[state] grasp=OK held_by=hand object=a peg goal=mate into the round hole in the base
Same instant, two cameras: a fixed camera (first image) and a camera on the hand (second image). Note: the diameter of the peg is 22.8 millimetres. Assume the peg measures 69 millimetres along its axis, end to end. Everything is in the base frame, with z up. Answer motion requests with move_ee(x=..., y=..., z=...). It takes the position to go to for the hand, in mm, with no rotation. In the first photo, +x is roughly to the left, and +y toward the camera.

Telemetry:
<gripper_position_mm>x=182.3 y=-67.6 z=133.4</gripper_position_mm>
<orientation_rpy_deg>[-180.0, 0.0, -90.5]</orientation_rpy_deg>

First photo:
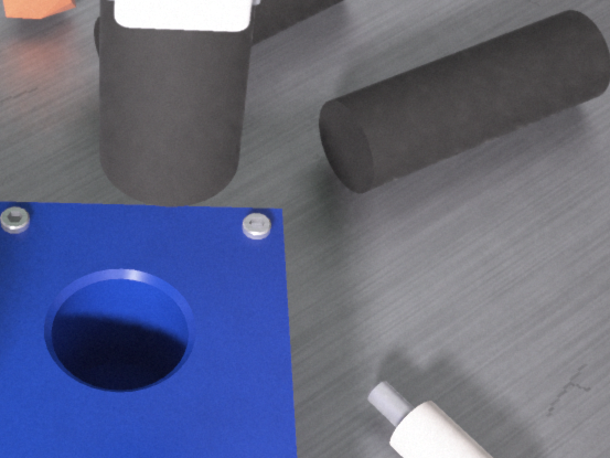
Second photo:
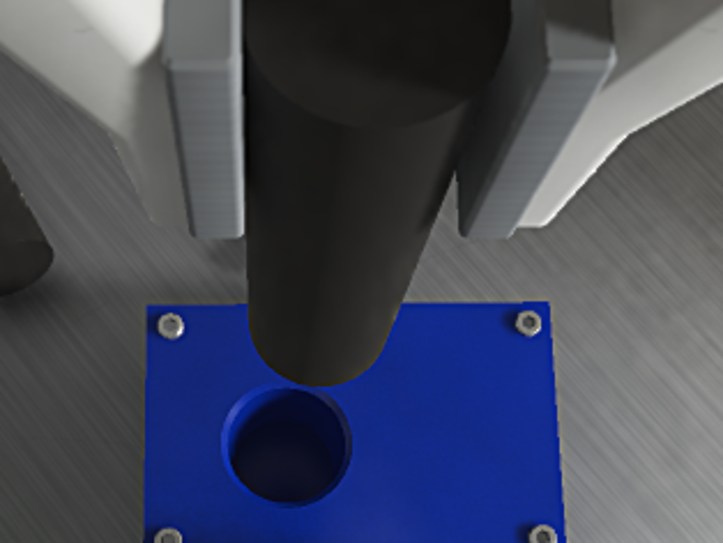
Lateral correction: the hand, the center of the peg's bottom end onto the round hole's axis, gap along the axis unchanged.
move_ee(x=189.7, y=-71.2, z=133.4)
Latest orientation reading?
[-180.0, 0.0, -90.5]
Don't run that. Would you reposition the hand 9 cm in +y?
move_ee(x=182.3, y=22.4, z=133.4)
